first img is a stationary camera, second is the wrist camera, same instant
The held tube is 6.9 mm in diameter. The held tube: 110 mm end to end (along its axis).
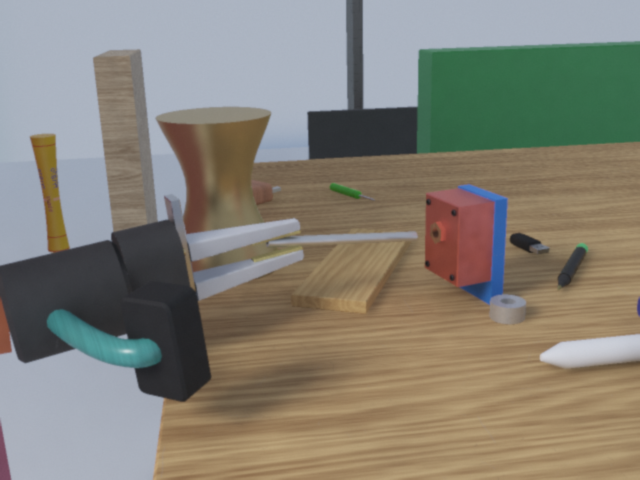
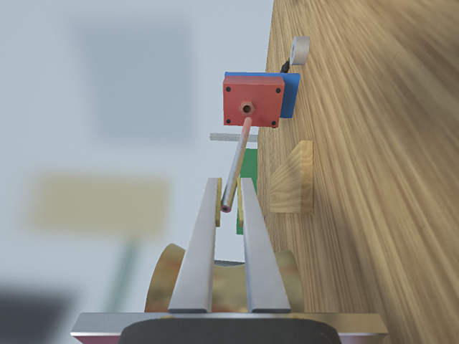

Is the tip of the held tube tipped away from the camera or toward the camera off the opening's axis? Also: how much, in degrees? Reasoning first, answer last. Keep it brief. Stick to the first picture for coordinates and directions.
If it were straight, the held tube would be seen about 61° from end-on
It's seen about 61° from end-on
Its rear end leans 61 - 61 = 0°
Answer: 0°

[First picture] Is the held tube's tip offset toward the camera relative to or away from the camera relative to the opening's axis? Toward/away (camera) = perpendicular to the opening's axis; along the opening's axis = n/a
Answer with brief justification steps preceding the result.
The first picture: tip at (415, 236), opening at (435, 233)
The second picture: tip at (248, 120), opening at (246, 109)
Let g be the gap along the axis, d the offset away from the first picture's camera, and s the offset downward in the first picture
s ≈ -0.1 mm
In the first picture it looks 14.7 mm out along the axis: 0.86 g + 0.51 d = 14.7
In the second picture it looks 10.3 mm out along the axis: 0.36 g + 0.87 d - 0.33 s = 10.3
Solving: g = 13.4 mm, d = 6.3 mm
Answer: away

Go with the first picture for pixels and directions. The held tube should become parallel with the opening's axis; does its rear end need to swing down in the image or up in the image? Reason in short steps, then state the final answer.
Tip at (415, 236)
50 mm back along its center line: (350, 238)
If it were straight, that would be at (352, 246)
The difference has a component of 7.9 px up in the image
At about 1.45 px/mm, that's 7.9 / 1.45 = 5.4 mm
Its rear end leans asin(5.4 / 50) = 6° that way, so its tip points down in the image
Answer: down

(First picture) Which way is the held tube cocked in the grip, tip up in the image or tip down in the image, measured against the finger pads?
down
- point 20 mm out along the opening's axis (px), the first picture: (411, 237)
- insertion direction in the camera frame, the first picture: [0.92, -0.15, 0.37]
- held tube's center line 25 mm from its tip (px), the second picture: (245, 133)
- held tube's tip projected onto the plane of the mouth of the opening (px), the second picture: (248, 114)
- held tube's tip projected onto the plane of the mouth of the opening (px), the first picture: (431, 233)

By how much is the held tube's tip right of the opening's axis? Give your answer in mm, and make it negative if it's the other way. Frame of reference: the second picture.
2.1
